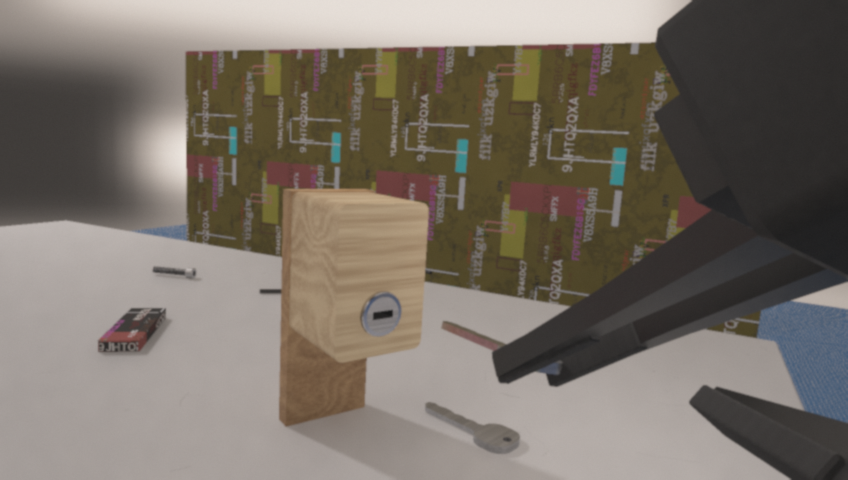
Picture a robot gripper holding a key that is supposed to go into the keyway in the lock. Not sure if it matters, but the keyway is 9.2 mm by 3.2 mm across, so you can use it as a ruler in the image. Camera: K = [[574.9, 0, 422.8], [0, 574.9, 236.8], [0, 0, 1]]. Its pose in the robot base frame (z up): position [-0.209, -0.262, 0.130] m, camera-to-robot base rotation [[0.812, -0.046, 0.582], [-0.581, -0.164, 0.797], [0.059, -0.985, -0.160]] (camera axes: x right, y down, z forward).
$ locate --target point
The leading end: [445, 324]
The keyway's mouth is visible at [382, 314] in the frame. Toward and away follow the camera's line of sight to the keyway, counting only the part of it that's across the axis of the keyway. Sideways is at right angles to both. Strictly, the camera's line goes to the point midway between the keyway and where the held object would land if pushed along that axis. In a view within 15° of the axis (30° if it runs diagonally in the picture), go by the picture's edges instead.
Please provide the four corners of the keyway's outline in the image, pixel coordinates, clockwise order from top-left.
[372, 312], [393, 309], [392, 317], [372, 320]

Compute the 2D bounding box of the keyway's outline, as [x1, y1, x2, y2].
[372, 309, 393, 320]

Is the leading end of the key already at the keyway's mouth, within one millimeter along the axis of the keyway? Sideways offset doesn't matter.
No

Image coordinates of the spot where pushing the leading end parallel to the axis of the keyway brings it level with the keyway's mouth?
[413, 309]

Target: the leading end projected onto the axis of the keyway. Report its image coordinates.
[413, 330]

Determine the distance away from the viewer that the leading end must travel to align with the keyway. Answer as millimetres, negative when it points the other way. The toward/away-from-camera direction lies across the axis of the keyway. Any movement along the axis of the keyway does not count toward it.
-12.8

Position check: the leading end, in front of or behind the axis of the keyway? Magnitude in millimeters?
Behind, 12.8 mm

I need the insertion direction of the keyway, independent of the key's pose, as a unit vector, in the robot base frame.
[0.00, 1.00, 0.00]

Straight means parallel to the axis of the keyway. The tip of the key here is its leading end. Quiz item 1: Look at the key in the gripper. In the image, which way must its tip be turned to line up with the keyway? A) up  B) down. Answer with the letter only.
A

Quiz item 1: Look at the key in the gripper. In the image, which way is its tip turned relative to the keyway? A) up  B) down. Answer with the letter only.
B

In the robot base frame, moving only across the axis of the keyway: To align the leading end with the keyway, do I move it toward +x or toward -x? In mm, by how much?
-x, 14.7 mm

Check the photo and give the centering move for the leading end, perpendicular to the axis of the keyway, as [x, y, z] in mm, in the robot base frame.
[-14.7, 0.0, -0.3]

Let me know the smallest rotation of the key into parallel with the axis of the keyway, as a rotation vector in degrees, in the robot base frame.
[2, 0, 0]

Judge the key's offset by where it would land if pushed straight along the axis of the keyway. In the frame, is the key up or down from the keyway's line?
It's up from the line in the frame.

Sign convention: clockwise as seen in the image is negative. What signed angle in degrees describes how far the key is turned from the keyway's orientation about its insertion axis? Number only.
-14.3
